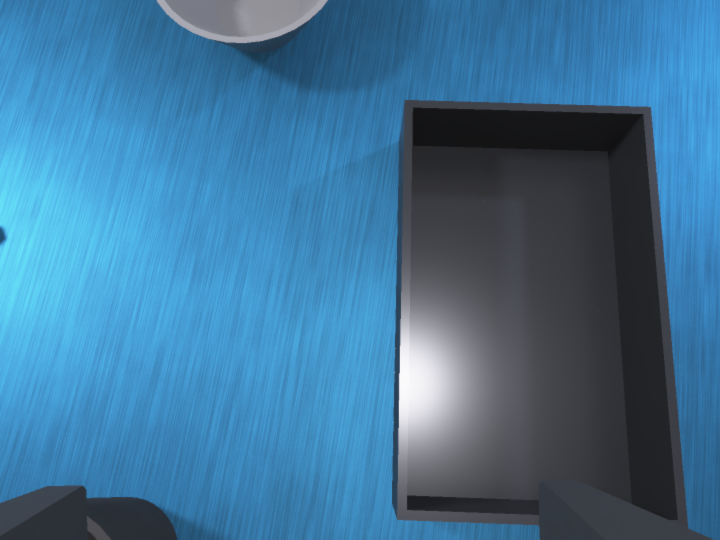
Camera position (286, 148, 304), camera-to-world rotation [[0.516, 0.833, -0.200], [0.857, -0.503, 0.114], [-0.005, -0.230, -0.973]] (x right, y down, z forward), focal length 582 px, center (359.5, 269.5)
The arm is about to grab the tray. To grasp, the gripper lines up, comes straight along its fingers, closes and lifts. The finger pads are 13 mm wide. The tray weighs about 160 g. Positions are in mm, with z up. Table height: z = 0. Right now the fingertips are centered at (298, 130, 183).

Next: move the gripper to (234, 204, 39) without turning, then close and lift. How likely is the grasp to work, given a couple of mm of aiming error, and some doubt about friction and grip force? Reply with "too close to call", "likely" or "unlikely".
likely

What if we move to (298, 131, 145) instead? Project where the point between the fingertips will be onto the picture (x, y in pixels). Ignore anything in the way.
(329, 484)

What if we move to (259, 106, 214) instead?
(31, 398)

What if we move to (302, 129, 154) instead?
(329, 507)

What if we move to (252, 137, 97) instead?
(287, 342)

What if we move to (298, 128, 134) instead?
(321, 485)

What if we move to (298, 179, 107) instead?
(461, 390)
